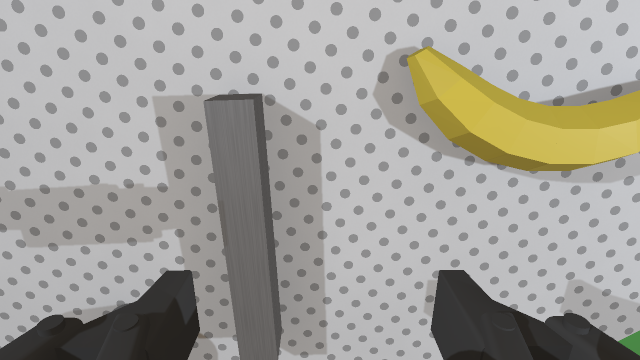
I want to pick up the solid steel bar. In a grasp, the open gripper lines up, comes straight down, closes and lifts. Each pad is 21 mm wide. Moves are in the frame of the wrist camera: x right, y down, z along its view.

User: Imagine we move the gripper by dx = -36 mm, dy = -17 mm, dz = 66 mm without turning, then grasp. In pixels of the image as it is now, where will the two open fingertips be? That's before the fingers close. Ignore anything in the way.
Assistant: (169, 215) and (310, 216)

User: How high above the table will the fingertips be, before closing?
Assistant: 17 mm

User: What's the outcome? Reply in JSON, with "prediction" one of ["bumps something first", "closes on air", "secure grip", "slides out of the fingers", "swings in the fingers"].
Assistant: {"prediction": "secure grip"}
